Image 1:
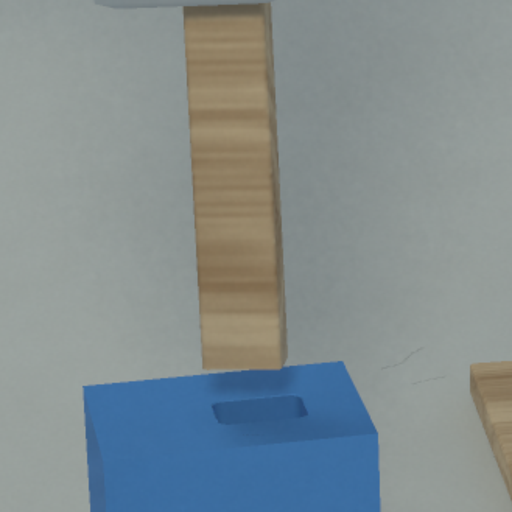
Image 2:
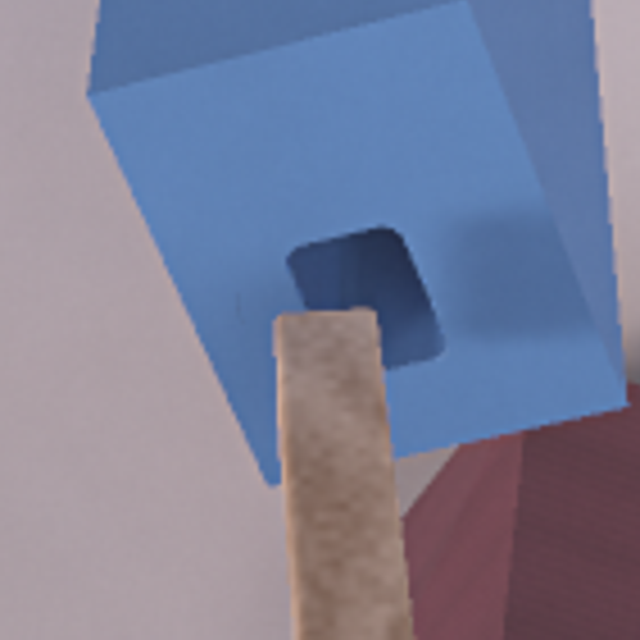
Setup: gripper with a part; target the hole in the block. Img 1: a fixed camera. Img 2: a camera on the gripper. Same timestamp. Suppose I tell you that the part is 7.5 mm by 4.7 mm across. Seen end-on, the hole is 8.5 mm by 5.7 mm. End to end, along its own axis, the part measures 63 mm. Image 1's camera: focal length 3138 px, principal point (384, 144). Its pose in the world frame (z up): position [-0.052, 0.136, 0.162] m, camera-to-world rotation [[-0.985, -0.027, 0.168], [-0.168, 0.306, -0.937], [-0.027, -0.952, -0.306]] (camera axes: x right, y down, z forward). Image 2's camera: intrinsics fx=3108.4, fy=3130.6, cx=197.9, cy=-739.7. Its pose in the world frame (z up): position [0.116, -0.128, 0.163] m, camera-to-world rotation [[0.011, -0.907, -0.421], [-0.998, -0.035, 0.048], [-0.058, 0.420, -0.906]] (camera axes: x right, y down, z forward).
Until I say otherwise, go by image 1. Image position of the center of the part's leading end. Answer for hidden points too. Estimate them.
(245, 362)
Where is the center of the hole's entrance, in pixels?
(260, 409)
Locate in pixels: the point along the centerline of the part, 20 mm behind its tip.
(234, 153)
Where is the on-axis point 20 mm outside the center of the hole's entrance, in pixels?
(251, 208)
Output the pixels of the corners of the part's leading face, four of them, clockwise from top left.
(210, 355), (288, 355), (281, 369), (201, 369)
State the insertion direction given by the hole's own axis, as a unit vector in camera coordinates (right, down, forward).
[0.03, 0.95, 0.31]
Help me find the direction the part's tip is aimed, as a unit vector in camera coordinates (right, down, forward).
[0.04, 0.98, 0.22]
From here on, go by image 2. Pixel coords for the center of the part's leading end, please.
(327, 374)
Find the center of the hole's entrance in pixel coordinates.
(368, 304)
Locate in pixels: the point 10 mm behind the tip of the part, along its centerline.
(342, 542)
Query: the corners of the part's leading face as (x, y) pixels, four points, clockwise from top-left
(274, 313), (376, 308), (378, 434), (278, 439)
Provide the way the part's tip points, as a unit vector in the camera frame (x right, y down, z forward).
[-0.03, -0.40, 0.92]
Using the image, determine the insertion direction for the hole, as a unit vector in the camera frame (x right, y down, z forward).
[0.06, -0.42, 0.91]
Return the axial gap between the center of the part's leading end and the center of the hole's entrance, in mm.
5.4
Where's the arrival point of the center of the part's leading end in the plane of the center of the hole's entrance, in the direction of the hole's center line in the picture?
(329, 290)
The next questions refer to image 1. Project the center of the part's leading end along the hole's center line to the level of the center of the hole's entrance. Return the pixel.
(247, 416)
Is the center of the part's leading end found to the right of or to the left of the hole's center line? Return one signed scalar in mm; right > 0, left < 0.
-1.2
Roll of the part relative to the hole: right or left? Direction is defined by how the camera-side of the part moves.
Left
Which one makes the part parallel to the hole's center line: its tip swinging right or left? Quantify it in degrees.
0.5 degrees left
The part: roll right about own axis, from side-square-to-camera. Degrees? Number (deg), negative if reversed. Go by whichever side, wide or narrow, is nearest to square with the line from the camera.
-10.5
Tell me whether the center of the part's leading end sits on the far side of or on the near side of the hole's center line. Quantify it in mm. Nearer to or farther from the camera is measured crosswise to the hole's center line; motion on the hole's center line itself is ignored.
1.7 mm to the near side
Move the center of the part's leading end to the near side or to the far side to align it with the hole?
Far side
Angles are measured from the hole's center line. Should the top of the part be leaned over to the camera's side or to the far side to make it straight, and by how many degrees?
To the camera's side, 5.3 degrees.
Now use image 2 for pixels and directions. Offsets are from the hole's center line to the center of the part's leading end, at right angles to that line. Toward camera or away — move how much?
0.8 mm away from the camera.
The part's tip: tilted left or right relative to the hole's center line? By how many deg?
5.1 degrees left
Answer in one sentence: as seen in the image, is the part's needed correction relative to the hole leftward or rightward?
Its needed correction is rightward.
